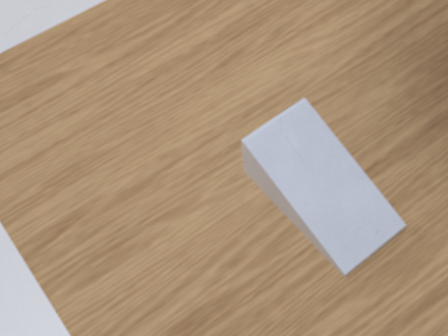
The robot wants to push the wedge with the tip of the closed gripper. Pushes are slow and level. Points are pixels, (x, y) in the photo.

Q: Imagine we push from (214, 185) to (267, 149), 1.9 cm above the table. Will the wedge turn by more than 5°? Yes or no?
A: Yes
